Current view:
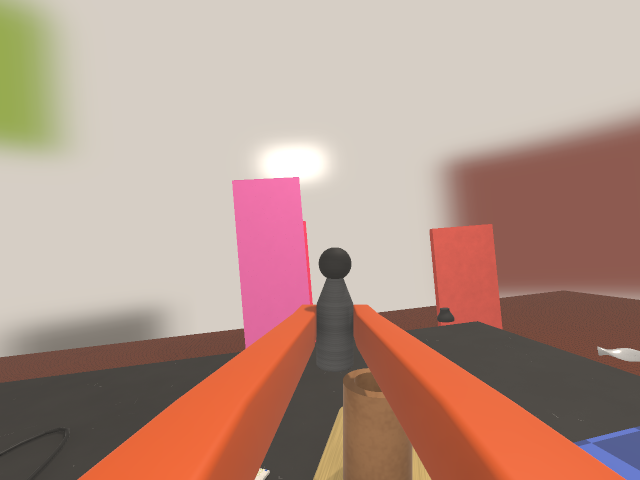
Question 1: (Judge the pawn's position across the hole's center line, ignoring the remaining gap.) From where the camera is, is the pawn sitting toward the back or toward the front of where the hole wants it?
back
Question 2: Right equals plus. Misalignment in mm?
-17 mm
